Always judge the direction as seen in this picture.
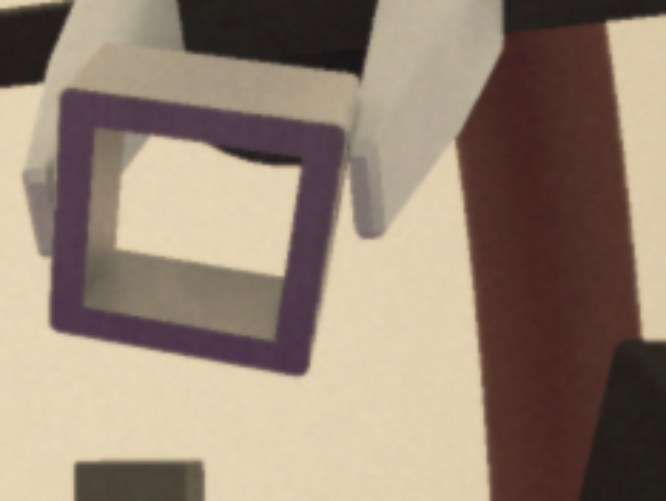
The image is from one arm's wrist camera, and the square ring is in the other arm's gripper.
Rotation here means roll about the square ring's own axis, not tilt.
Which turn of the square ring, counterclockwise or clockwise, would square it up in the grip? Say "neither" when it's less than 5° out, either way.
Counterclockwise
